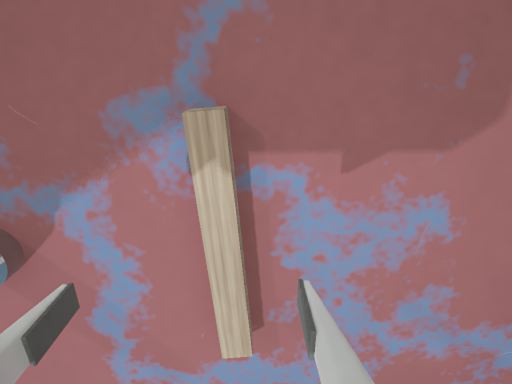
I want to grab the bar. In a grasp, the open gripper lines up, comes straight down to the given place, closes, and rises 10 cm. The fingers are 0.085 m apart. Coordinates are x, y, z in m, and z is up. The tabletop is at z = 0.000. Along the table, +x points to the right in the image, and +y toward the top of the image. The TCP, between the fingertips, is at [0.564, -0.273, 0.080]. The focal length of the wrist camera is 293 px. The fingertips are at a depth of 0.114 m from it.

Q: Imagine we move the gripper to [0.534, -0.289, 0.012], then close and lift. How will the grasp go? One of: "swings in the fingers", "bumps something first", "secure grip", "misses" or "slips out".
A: bumps something first

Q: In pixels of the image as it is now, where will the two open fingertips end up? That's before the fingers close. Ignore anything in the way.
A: [95, 241] and [233, 239]

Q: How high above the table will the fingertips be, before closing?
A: 0.012 m
